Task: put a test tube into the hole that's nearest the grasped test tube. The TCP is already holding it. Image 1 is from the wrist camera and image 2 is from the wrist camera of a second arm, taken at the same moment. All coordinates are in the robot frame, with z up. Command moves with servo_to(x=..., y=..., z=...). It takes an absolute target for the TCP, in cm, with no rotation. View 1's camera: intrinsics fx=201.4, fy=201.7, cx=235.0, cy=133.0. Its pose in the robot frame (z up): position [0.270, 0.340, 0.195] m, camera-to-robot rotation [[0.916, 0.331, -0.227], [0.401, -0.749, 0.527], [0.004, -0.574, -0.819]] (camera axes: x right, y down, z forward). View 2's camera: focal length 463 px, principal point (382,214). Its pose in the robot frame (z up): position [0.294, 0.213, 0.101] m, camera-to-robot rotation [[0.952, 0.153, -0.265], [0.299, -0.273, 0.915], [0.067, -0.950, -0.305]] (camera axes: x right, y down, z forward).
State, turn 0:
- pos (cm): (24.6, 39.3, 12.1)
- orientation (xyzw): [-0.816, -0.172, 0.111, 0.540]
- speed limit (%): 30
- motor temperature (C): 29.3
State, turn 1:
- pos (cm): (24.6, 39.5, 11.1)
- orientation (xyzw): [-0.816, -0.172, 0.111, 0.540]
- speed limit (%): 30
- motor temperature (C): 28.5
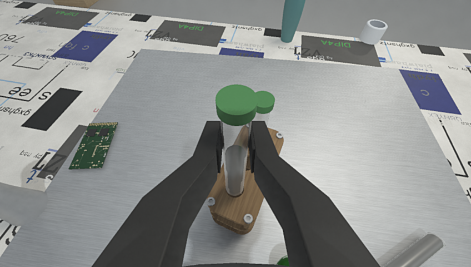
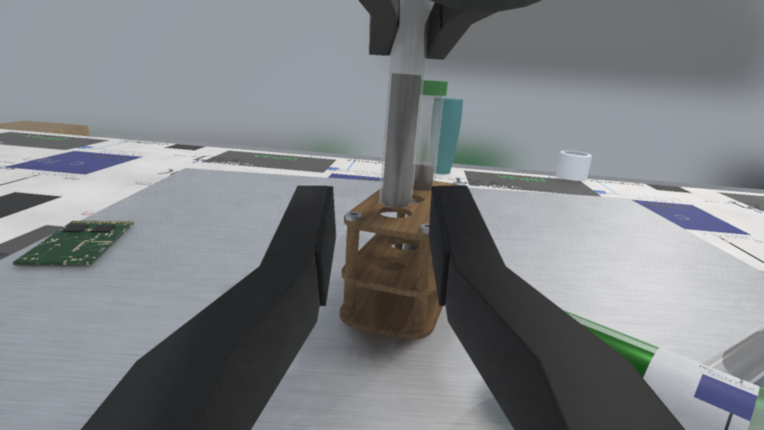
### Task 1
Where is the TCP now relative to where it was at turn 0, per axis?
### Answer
(0.0, 0.2, -1.0)

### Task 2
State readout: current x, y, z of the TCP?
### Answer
(24.6, 39.5, 11.1)
